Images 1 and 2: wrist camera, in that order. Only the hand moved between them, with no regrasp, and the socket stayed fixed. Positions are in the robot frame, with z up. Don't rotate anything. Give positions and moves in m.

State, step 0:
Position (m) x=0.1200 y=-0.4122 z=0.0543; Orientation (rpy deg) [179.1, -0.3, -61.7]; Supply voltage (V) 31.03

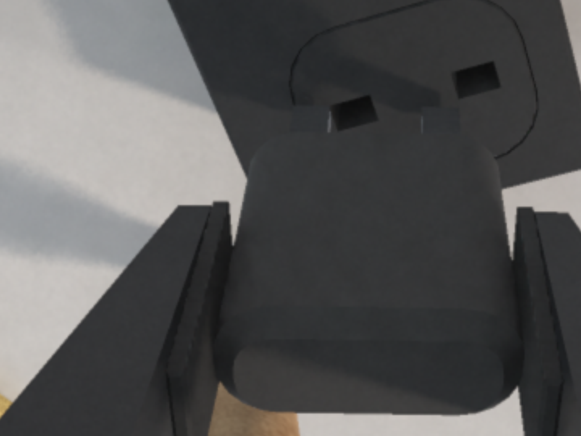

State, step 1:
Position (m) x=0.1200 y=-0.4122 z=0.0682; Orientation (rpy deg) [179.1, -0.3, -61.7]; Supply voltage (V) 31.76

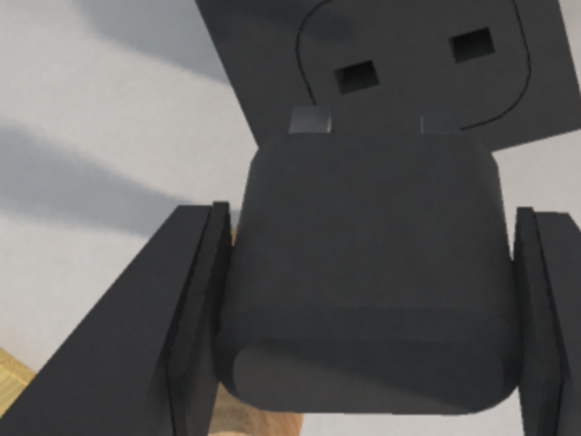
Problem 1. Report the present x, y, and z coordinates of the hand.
x=0.1200 y=-0.4122 z=0.0682
